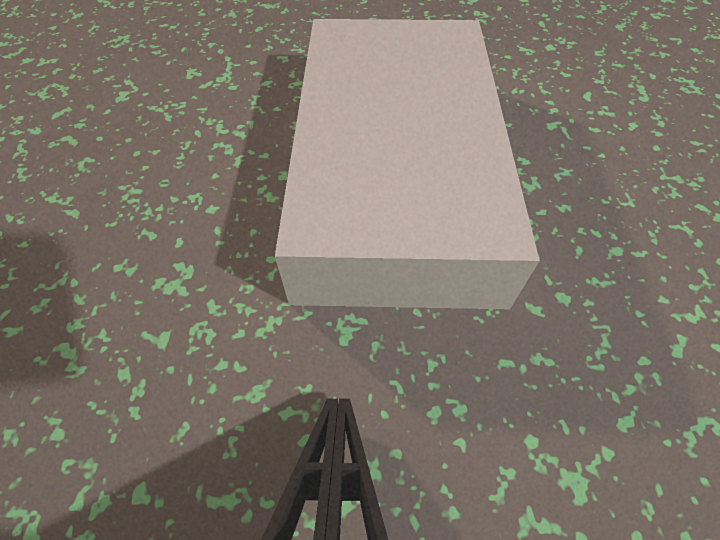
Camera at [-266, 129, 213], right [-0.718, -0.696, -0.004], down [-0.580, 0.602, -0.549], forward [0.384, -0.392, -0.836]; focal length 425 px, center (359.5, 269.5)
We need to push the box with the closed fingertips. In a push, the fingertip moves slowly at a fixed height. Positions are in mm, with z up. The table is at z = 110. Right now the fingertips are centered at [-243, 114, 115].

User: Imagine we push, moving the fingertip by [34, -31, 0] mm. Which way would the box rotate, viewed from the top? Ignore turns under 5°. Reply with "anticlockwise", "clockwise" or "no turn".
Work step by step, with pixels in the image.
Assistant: The push goes from [338, 408] to [334, 246].
In the image, it goes mostly up.
The center of mass is at [397, 142]. Projected to the push's height, it's at [395, 159].
The push's line passes left of the center of mass.
Pushing up, left of the center of mass, turns it clockwise.
Answer: clockwise

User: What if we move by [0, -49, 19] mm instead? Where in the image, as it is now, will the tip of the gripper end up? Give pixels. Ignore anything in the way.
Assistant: [485, 232]

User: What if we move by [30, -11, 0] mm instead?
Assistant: [289, 299]

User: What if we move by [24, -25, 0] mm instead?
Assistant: [342, 277]
